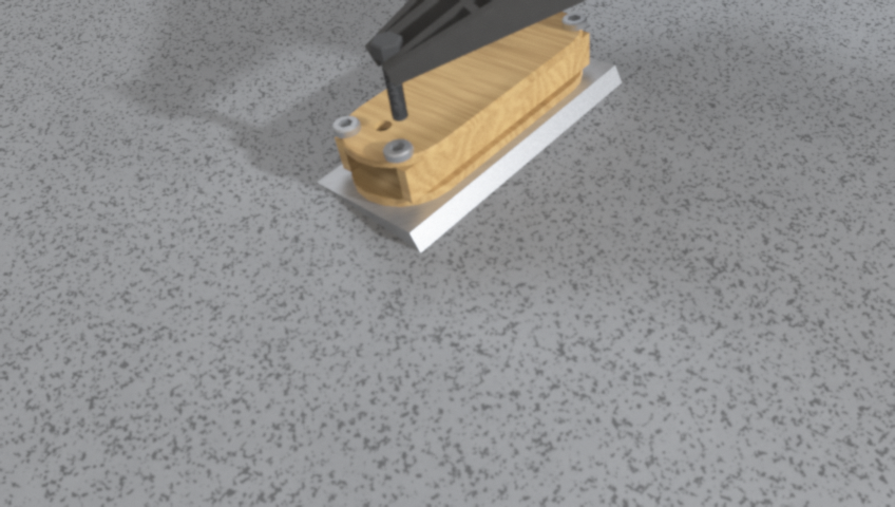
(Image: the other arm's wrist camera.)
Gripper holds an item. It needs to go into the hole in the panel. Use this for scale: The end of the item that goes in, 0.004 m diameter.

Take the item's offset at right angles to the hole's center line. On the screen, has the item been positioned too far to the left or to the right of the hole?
It has been positioned too far to the right.
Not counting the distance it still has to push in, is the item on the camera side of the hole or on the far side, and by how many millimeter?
On the camera side, 3.8 mm.
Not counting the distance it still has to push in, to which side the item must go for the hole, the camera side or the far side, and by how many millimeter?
To the far side, 3.8 mm.
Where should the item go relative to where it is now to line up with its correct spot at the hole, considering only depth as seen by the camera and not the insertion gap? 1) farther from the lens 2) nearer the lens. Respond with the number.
1
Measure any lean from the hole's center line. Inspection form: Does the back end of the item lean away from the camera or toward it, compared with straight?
The back end leans 4° toward the camera.
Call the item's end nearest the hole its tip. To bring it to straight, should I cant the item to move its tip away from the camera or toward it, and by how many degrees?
Tip toward the camera, 4°
